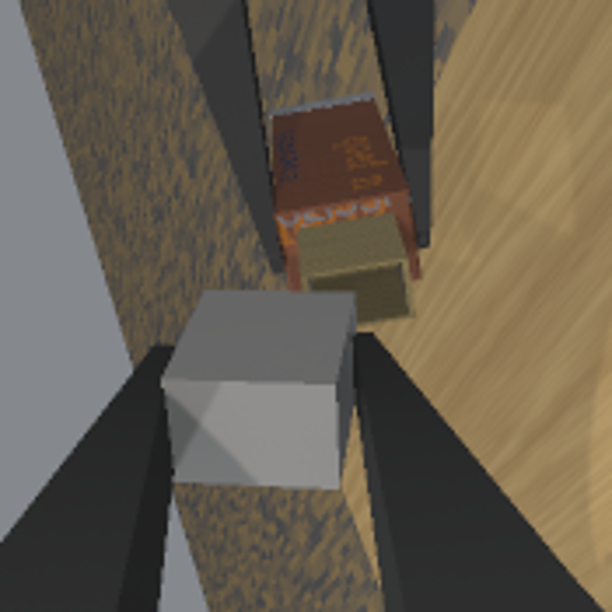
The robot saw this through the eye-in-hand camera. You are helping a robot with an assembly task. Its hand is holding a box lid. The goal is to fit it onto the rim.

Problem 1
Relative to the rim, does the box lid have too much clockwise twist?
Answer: Yes.
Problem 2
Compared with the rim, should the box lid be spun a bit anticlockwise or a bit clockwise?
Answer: anticlockwise
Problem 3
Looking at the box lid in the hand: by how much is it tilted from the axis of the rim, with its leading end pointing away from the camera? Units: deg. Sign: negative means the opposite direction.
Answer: -1
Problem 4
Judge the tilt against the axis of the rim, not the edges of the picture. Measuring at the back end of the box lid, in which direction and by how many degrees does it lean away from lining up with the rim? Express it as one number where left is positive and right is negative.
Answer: +10°
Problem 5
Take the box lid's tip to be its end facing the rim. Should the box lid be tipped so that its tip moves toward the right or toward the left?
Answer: Its tip should move toward the left.
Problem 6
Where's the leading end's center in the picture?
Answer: (282, 337)
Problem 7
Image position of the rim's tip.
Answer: (358, 297)
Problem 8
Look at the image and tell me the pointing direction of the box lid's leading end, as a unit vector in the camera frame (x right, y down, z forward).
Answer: [0.14, -0.42, 0.90]
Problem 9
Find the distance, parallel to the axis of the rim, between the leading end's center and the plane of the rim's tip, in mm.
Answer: 14.2 mm
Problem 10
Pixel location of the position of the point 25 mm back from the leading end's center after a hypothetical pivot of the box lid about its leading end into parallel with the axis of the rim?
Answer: (285, 421)
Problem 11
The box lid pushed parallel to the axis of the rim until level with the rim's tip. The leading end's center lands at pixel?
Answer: (281, 298)
